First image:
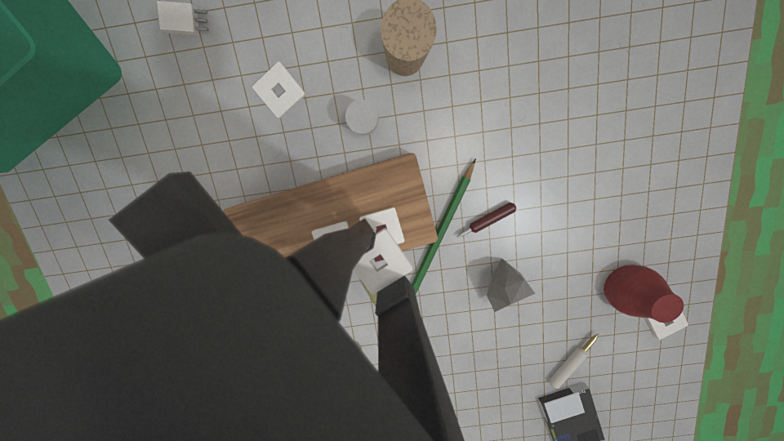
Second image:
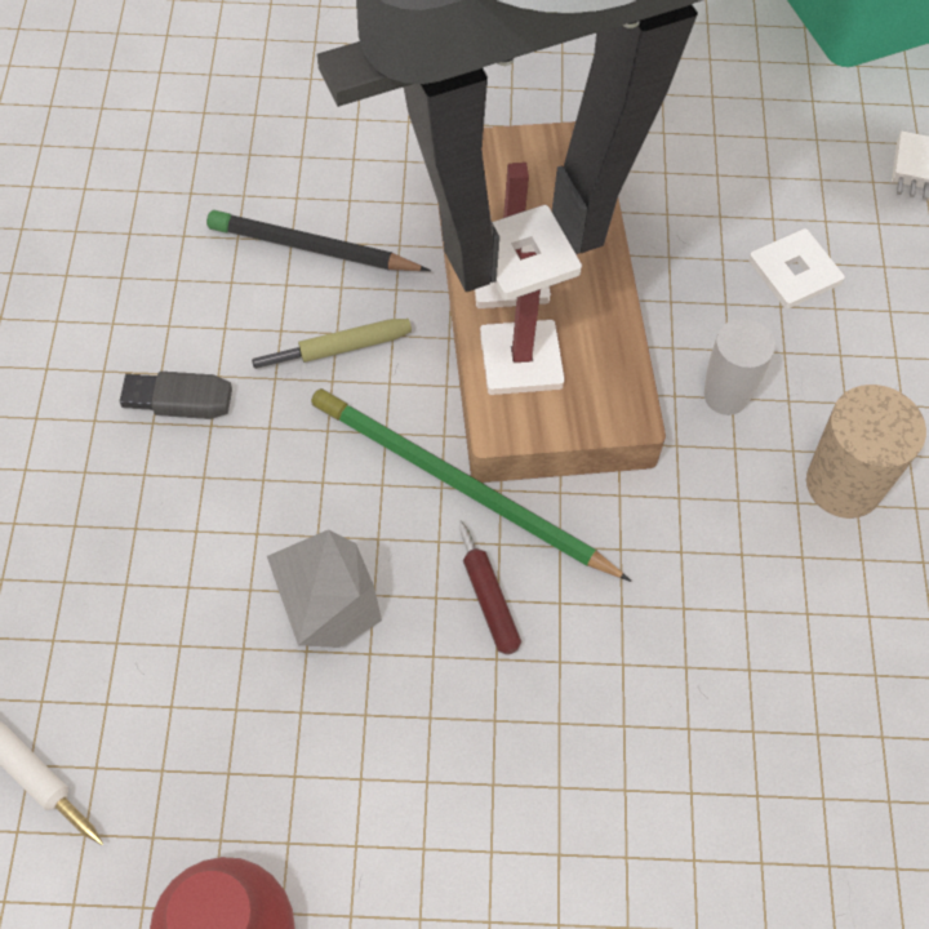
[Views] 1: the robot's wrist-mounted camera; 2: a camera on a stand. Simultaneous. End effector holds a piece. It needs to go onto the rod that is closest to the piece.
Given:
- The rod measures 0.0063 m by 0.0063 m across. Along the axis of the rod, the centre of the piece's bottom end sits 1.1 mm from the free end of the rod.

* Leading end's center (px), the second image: (525, 256)
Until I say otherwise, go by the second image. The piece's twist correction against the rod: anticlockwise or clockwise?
The twist correction is clockwise.
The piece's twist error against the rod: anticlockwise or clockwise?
The twist error is anticlockwise.
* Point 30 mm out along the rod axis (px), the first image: (376, 278)
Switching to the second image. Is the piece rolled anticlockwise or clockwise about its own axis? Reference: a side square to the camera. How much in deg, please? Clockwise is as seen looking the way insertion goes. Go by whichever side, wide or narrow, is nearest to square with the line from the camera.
29° anticlockwise
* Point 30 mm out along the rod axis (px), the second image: (539, 198)
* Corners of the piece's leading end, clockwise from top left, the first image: (344, 253), (385, 227), (413, 266), (372, 291)
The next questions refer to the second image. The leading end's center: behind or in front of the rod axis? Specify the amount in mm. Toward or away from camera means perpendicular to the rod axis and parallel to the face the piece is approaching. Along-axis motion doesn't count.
0 mm
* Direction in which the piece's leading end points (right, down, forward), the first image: [0.00, -0.25, 0.97]
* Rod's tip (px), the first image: (379, 255)
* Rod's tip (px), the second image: (532, 259)
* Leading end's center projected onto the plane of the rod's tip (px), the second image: (525, 258)
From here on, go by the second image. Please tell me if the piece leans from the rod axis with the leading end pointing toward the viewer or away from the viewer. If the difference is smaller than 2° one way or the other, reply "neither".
neither
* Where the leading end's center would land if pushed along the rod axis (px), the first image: (379, 259)
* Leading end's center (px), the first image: (379, 260)
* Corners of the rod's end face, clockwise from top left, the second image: (521, 252), (541, 250), (543, 267), (523, 268)
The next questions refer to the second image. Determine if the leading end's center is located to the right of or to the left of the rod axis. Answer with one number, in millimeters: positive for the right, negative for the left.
-2
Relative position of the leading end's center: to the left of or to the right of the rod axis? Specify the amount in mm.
2 mm left
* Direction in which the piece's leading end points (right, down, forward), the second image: [-0.02, 0.47, 0.88]
